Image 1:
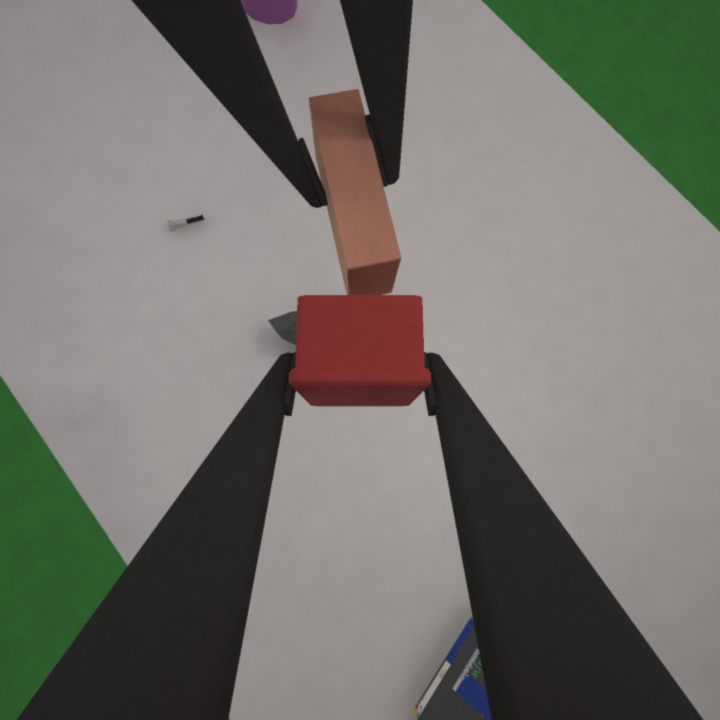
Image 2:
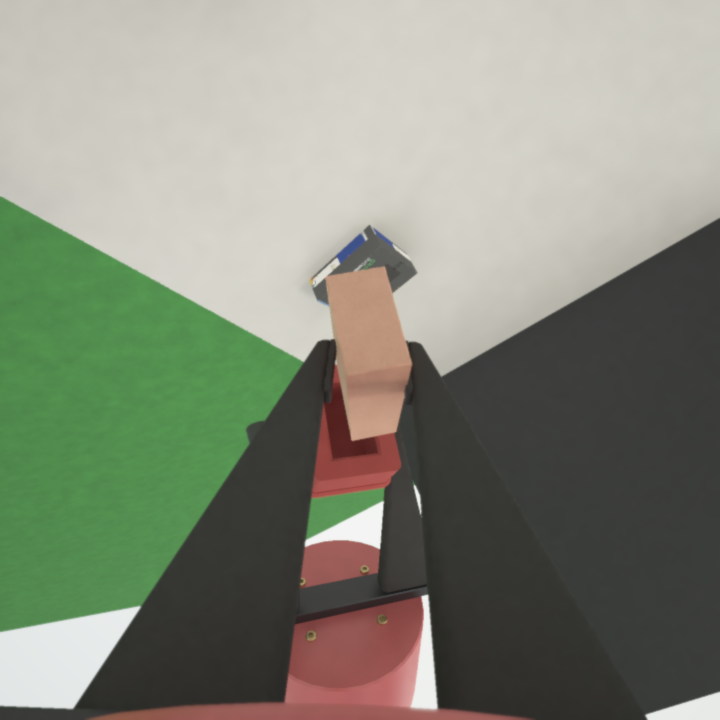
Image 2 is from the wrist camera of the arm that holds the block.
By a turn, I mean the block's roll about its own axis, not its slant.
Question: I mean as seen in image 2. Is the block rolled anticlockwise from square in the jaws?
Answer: Yes

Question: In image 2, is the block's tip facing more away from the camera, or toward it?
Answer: Away

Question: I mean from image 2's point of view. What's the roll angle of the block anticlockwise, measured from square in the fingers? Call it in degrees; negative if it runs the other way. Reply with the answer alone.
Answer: +13

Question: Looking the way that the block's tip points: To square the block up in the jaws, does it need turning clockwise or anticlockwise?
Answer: Clockwise

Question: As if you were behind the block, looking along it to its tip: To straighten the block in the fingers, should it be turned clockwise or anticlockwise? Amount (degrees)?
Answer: Clockwise, 13°
